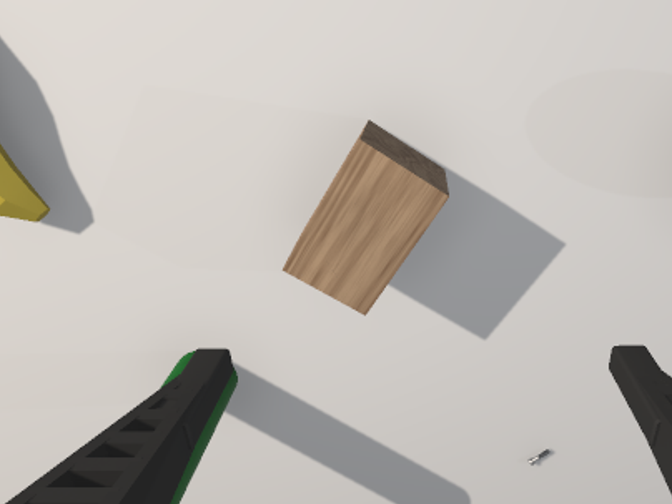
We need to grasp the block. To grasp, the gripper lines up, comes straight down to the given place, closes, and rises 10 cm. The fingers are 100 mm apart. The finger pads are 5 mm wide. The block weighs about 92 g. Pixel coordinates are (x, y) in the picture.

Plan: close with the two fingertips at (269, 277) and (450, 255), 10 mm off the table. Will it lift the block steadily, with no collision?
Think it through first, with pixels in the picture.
Way in: clear.
The fingers overlap it by 36 mm from their tips.
They meet a corner or a slope.
That's too steep for friction to hold.
Answer: No.
